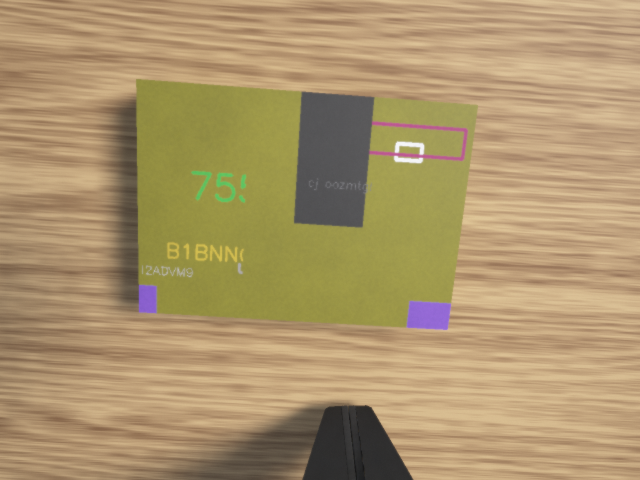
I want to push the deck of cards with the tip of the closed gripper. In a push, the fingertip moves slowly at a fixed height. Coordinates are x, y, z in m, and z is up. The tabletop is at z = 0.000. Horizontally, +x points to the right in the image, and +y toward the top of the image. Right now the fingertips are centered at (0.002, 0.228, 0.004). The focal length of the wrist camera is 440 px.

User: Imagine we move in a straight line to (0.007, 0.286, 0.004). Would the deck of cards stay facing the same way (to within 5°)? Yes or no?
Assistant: No

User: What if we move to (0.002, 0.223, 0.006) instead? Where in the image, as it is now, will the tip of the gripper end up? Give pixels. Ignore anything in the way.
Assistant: (348, 428)
